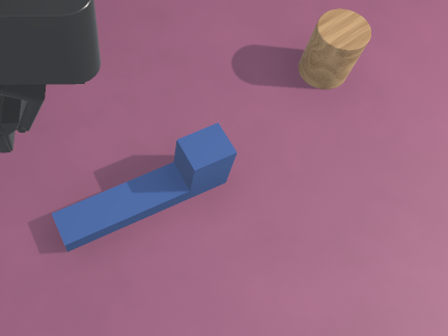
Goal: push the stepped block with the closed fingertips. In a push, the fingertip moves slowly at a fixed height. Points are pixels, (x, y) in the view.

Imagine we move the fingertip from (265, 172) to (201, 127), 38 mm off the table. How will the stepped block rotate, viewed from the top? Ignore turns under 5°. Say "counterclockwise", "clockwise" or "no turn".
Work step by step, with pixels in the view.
In the view, it goes mostly left.
The center of mass is at (163, 183). Projected to the push's height, it's at (164, 173).
The push's line passes above the center of mass.
Pushing left, above the center of mass, turns it counterclockwise.
Answer: counterclockwise
